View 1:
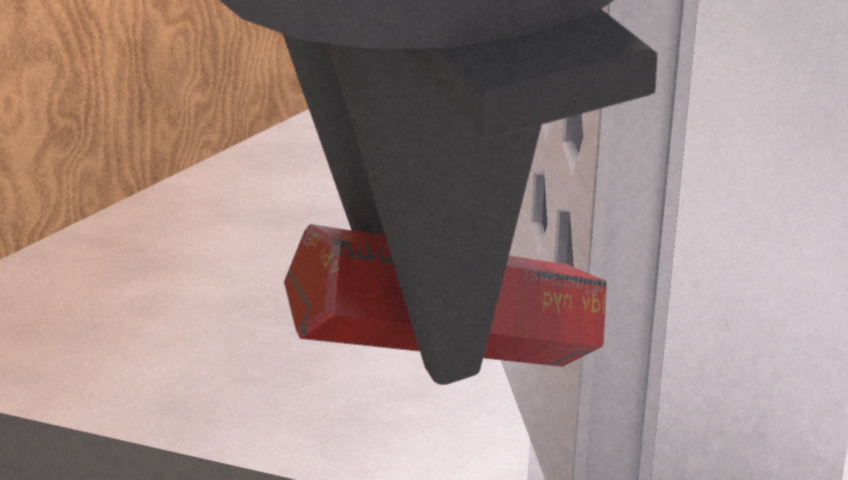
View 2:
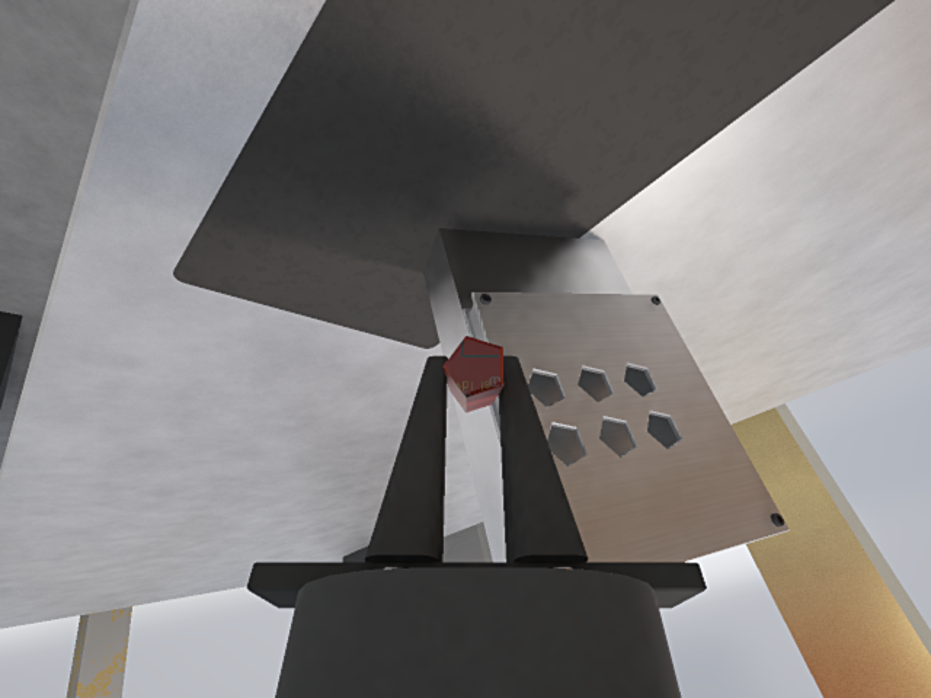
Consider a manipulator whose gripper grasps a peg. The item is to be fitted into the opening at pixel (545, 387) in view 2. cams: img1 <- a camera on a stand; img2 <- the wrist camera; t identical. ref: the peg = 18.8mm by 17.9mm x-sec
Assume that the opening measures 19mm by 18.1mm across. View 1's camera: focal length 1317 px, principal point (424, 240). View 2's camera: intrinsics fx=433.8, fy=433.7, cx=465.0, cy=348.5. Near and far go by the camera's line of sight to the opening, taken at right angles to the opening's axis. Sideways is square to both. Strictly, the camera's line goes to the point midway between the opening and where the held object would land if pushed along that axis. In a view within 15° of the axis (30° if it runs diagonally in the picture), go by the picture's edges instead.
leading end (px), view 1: (580, 315)
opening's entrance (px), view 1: (563, 250)
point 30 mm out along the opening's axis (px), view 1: (421, 250)
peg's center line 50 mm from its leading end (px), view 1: (339, 283)
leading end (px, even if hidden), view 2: (473, 390)
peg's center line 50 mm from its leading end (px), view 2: (475, 369)
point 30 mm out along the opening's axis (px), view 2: (579, 353)
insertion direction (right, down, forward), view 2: [-0.31, 0.53, 0.79]
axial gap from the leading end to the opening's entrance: 4.7 mm
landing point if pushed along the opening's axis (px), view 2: (469, 395)
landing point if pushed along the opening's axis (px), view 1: (606, 315)

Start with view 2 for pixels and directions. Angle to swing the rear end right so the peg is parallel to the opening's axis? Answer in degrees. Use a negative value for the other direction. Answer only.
+1

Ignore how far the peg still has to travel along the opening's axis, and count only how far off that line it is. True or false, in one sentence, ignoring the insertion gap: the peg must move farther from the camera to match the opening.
True, it must move farther from the camera.

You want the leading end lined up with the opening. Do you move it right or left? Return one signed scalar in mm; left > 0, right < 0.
-23.0

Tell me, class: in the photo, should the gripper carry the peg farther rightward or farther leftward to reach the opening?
It should carry it farther rightward.

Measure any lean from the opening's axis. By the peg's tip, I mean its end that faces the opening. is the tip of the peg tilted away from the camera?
yes

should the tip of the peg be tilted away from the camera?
no

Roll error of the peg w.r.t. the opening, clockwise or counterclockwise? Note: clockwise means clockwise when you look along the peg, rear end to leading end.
clockwise

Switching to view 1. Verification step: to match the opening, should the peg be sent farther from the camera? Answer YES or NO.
YES

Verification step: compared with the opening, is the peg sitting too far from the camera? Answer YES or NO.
NO
